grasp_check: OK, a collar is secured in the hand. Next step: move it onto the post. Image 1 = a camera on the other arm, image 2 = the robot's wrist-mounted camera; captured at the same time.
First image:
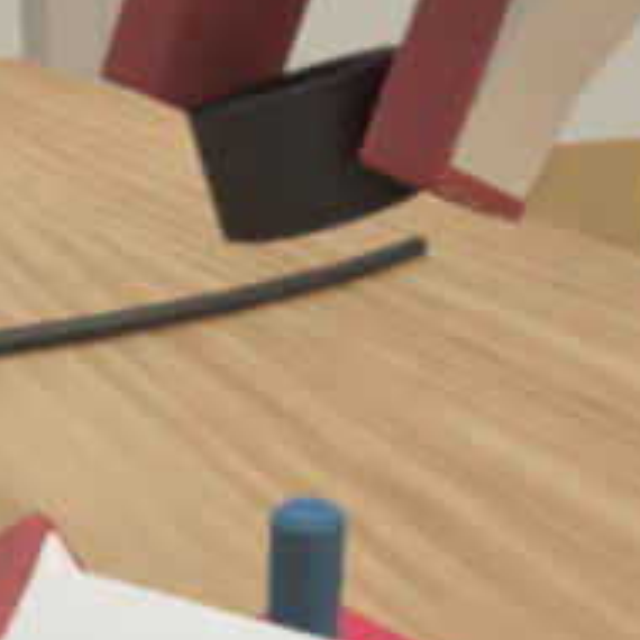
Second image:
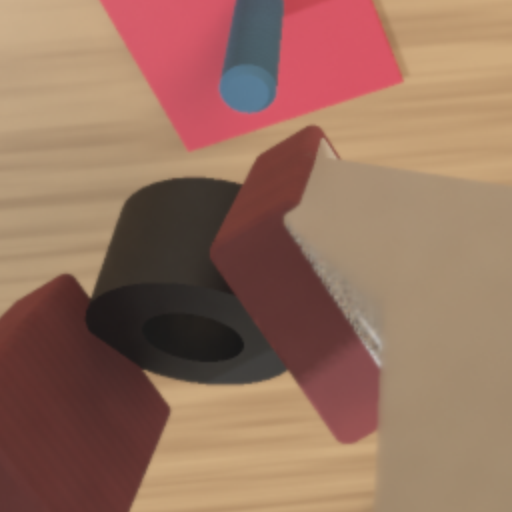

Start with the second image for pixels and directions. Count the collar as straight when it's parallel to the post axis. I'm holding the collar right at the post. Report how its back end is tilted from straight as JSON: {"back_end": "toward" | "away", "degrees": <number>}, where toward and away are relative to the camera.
{"back_end": "away", "degrees": 17}

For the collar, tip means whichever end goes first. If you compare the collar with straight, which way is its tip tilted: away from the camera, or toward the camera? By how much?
Toward the camera, 17 degrees

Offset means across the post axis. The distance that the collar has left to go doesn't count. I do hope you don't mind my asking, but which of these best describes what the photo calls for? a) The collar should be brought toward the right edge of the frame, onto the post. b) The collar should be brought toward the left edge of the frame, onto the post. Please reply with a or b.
a

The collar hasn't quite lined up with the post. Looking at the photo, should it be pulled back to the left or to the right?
It should be pulled back to the right.

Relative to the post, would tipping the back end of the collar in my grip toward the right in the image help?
Yes

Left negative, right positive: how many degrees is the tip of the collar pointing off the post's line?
5°

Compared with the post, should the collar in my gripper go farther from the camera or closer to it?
It should go farther from the camera.

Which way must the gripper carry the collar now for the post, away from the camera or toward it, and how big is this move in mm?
Away from the camera, 1 mm.
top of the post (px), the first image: (308, 508)
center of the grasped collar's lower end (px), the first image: (329, 207)
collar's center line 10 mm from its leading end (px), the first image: (306, 121)
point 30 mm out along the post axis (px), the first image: (319, 273)
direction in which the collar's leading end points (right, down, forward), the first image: [0.29, 0.89, 0.34]
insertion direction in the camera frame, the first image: [-0.01, 0.92, 0.39]
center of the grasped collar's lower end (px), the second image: (219, 235)
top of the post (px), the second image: (247, 93)
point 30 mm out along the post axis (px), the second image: (231, 207)
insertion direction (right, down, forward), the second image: [-0.07, -0.54, 0.84]
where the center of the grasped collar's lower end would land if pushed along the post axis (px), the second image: (241, 86)
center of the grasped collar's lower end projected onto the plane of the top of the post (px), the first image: (315, 504)
